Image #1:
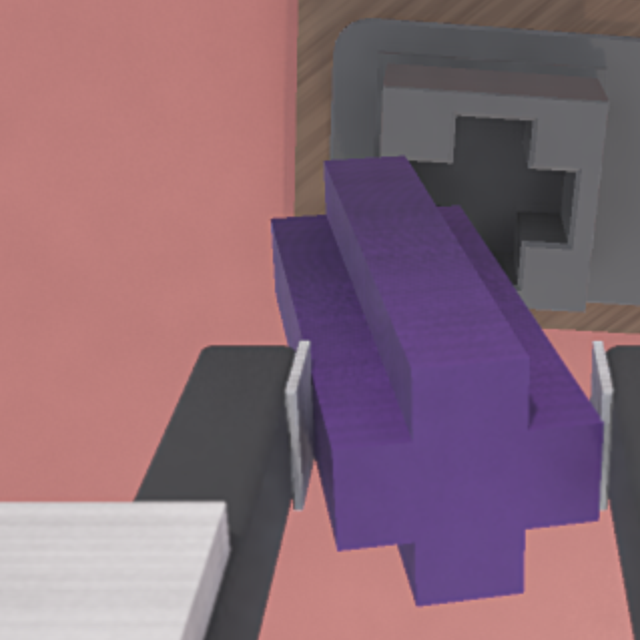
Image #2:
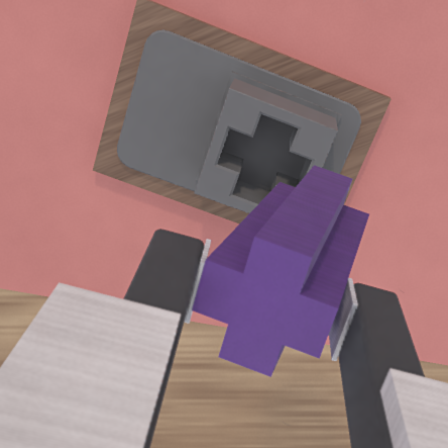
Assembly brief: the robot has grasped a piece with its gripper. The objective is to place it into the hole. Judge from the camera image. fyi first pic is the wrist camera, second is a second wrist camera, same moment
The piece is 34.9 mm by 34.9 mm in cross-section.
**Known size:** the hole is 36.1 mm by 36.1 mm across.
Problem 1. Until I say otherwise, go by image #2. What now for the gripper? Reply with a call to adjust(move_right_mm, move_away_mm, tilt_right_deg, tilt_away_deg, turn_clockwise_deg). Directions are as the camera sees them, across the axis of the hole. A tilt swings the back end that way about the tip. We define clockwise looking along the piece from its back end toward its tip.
adjust(-22.1, -8.4, 11, 4, 4)
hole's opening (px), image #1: (487, 203)
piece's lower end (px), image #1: (367, 249)
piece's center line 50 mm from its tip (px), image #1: (416, 361)
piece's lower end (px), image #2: (318, 216)
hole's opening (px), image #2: (264, 162)
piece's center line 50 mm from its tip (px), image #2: (292, 259)
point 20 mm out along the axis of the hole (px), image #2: (261, 177)
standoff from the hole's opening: 37.8 mm
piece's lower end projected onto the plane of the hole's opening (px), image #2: (316, 185)
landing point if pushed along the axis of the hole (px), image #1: (376, 192)

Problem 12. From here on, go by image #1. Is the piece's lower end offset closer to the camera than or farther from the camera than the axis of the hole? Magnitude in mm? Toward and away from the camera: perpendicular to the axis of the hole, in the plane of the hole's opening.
closer, 1.9 mm

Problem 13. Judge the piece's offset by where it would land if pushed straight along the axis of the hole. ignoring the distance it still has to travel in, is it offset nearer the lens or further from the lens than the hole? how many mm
nearer the lens, 1.9 mm

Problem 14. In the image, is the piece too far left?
Yes

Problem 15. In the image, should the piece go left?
No
